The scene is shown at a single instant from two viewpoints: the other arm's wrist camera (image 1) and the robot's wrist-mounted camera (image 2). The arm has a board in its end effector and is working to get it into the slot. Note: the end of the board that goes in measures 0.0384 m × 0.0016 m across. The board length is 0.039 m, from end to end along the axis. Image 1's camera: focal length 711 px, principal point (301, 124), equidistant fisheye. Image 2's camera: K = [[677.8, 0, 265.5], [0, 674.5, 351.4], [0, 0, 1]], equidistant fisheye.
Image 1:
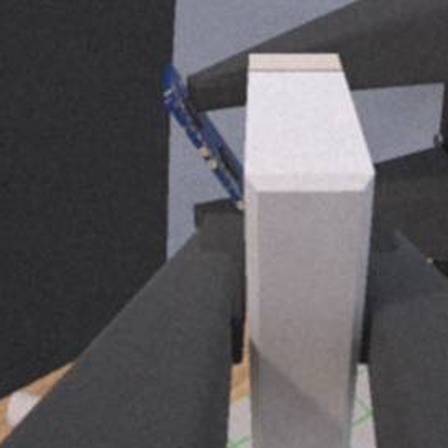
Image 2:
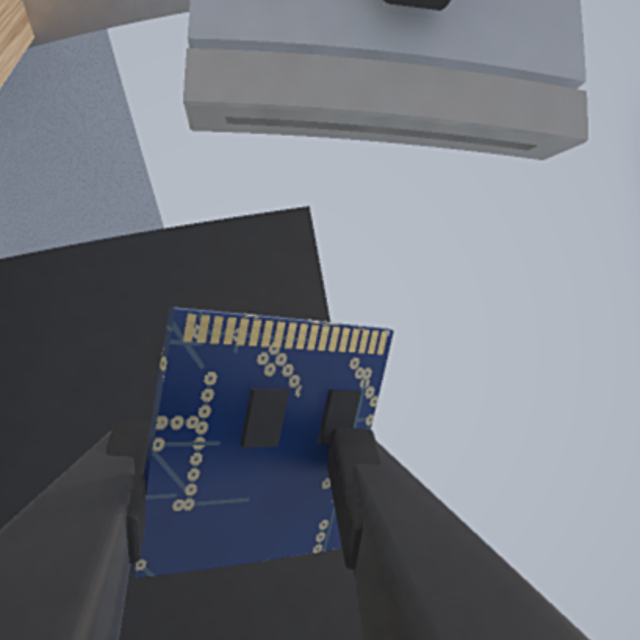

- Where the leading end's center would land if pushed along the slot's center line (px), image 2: (301, 147)
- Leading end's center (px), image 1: (221, 177)
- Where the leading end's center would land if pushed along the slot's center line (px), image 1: (215, 246)
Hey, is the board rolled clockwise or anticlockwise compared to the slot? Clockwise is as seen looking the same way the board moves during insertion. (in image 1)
Clockwise
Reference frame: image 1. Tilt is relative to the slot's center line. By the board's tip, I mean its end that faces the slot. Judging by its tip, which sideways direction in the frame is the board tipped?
Right
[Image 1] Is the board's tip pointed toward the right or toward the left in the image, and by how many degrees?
Toward the right, 6.8°
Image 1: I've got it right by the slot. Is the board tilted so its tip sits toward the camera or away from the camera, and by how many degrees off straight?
Tip toward the camera, 8.4°
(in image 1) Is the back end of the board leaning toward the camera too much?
No
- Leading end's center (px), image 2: (294, 319)
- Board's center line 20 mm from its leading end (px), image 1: (215, 148)
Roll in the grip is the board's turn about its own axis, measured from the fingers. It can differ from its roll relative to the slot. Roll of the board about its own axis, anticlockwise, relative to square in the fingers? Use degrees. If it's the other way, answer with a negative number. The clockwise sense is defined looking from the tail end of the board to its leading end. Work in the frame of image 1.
-31.1
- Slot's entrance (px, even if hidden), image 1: (290, 198)
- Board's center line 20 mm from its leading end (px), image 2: (267, 451)
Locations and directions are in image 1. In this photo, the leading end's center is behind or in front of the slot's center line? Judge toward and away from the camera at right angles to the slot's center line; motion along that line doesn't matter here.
Behind
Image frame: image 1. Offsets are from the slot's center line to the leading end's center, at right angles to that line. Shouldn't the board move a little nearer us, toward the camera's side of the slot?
Yes
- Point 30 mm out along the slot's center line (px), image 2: (378, 368)
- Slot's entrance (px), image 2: (387, 131)
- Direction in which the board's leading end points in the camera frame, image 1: [0.18, 0.27, -0.95]
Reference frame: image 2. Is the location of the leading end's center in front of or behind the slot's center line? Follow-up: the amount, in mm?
Behind, 11.3 mm
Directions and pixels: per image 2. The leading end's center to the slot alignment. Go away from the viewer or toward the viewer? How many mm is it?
Toward, 11.3 mm
